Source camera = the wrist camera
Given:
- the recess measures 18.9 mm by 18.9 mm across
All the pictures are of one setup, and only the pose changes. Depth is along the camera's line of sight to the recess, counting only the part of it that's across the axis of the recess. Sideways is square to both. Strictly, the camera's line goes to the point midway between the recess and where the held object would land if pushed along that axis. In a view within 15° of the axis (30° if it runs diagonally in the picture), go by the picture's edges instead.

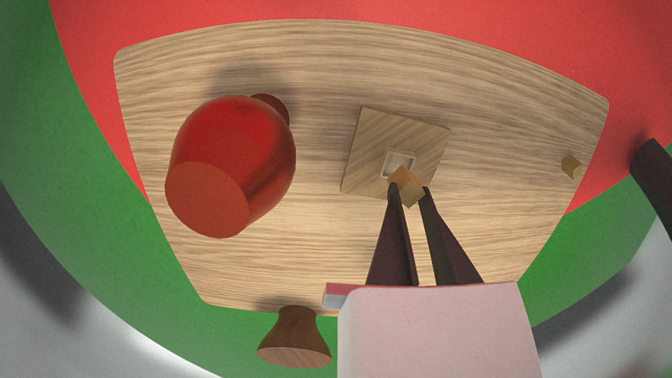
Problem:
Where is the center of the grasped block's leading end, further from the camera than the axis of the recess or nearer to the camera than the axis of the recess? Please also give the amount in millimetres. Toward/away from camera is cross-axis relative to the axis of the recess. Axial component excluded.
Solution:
2 mm nearer

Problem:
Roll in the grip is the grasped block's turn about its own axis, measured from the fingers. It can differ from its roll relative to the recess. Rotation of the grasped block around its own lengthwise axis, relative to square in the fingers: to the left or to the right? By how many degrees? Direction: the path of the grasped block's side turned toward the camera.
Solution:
31.6 degrees right

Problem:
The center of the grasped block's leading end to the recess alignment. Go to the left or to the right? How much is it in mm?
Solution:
1 mm right

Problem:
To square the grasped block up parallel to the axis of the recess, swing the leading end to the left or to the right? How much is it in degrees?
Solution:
2.0 degrees right
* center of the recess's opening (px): (397, 167)

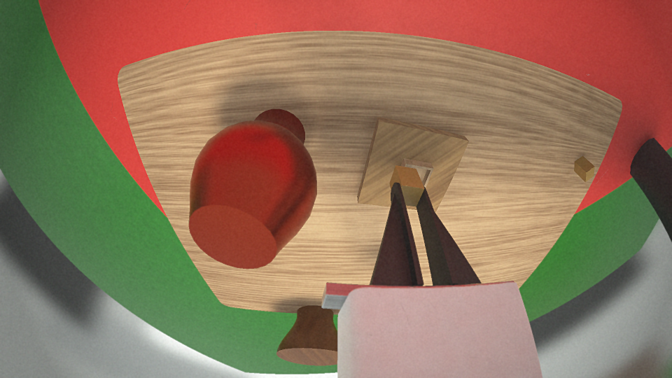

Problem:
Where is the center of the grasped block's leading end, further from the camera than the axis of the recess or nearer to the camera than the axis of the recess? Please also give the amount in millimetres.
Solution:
15 mm nearer

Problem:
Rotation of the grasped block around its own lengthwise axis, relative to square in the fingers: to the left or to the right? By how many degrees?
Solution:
0.0 degrees

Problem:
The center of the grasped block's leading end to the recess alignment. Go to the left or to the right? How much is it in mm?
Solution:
7 mm right

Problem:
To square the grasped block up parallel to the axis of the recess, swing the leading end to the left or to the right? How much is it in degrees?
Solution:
1.0 degrees left
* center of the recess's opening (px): (415, 178)

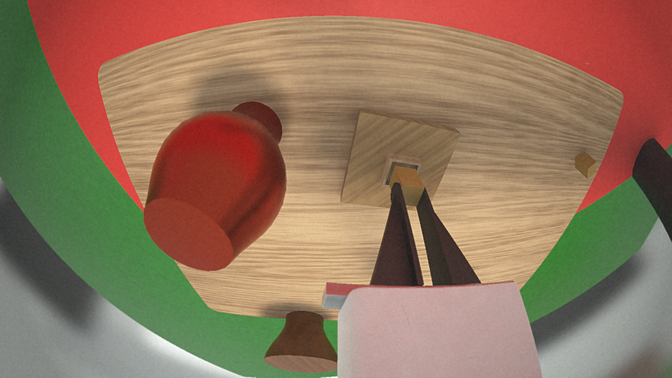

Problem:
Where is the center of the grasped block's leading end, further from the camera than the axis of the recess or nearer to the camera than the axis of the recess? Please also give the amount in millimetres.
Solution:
0 mm

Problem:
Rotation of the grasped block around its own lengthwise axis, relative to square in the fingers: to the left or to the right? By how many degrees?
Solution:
0.0 degrees

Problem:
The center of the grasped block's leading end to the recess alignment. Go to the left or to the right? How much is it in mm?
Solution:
0 mm

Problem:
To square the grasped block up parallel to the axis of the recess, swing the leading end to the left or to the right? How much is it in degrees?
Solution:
0.0 degrees
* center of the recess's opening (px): (401, 175)

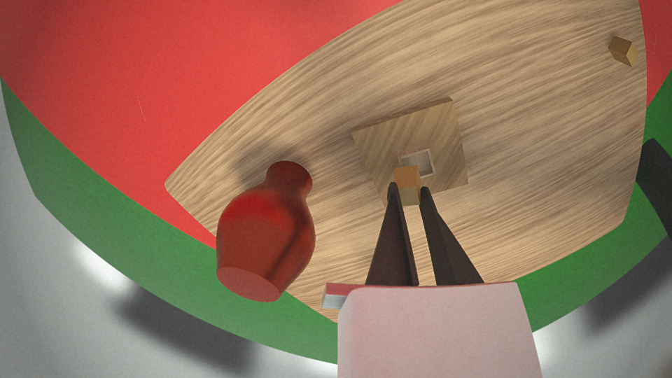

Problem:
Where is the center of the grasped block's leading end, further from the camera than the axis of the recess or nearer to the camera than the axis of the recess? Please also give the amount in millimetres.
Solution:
0 mm

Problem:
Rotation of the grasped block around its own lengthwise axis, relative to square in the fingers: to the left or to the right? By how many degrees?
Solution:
32.3 degrees left

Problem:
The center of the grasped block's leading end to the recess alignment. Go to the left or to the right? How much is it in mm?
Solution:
7 mm right

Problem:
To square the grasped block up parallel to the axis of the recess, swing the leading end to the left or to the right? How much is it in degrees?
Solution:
10.9 degrees left
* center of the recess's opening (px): (417, 166)

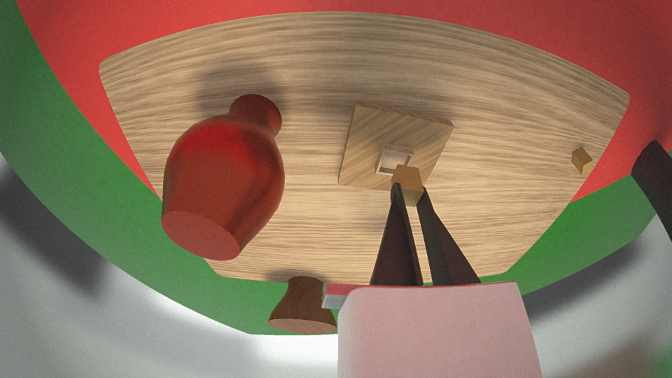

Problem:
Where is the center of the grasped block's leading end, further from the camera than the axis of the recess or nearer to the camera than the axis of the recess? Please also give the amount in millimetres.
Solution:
2 mm nearer

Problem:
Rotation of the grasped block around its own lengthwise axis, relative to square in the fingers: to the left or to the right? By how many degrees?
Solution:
0.0 degrees

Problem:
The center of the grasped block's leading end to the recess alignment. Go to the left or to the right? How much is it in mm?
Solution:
5 mm left

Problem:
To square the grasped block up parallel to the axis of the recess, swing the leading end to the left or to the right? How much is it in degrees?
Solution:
2.5 degrees left
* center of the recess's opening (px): (394, 164)

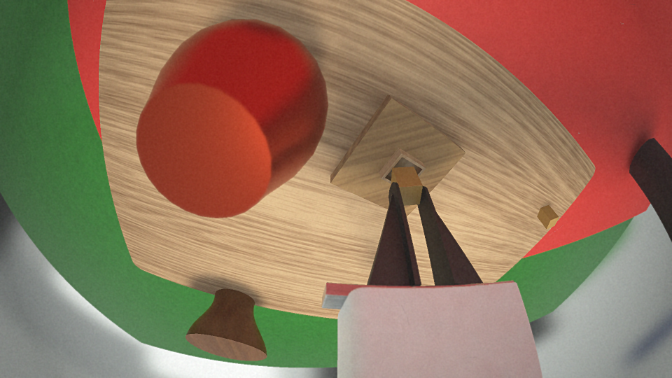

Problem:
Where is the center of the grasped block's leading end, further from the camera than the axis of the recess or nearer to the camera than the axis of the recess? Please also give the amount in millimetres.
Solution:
1 mm further

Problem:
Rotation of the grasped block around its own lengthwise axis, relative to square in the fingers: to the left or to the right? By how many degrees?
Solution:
13.4 degrees left

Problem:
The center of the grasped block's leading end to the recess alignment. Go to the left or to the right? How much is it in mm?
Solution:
2 mm right

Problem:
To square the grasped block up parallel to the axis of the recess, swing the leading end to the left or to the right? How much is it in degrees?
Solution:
1.5 degrees left
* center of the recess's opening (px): (403, 173)
